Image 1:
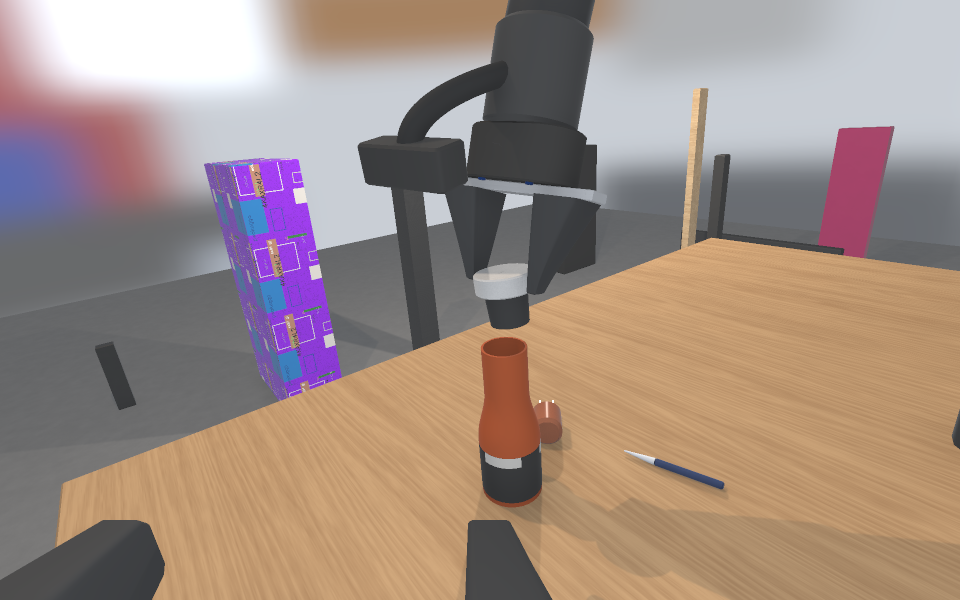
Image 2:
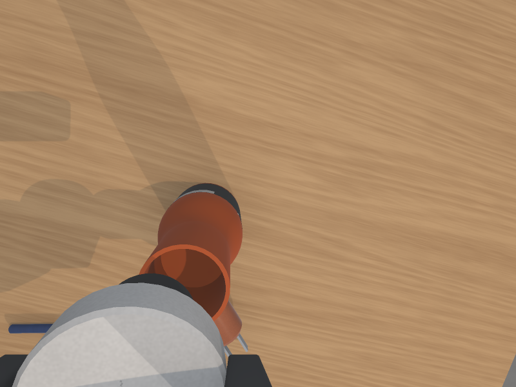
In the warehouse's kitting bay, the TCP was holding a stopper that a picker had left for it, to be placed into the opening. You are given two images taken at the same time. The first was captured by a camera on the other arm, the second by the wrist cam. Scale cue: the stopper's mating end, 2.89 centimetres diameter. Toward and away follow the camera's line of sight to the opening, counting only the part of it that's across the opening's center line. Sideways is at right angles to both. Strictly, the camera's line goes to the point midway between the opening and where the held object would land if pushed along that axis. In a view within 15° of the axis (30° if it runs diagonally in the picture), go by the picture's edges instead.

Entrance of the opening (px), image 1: (503, 346)
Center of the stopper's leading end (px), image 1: (510, 322)
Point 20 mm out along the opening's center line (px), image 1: (502, 320)
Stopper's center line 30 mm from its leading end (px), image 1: (504, 279)
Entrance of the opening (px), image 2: (183, 289)
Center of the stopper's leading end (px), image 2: (149, 316)
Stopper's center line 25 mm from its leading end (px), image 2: (134, 372)
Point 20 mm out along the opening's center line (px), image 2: (174, 317)
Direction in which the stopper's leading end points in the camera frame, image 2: [-0.17, -0.14, 0.98]
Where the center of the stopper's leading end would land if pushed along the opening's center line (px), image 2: (163, 287)
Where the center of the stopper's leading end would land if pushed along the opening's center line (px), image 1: (511, 349)
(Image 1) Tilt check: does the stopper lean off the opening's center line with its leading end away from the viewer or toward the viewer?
Toward
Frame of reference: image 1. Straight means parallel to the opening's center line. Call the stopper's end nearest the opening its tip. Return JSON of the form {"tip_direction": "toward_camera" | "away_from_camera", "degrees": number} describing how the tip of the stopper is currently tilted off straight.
{"tip_direction": "toward_camera", "degrees": 3}
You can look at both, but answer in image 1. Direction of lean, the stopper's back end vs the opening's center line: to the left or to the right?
Left
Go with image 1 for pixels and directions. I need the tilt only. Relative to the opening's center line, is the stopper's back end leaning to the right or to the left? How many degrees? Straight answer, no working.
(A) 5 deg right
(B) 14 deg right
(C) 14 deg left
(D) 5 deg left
D
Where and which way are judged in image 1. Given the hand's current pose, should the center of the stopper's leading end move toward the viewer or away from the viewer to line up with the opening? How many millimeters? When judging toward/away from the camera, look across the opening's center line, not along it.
Away, 5 mm
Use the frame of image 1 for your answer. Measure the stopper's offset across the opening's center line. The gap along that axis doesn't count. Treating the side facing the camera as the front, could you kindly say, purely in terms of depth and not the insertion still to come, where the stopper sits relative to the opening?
In front of it
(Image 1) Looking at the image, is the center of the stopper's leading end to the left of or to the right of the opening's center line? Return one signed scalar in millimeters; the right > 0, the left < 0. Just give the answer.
5
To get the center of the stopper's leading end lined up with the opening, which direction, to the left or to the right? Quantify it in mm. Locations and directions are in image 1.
Left, 5 mm
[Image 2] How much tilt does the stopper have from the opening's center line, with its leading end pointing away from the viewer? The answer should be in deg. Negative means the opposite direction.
2
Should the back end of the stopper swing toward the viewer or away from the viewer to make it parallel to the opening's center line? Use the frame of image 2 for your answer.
Away
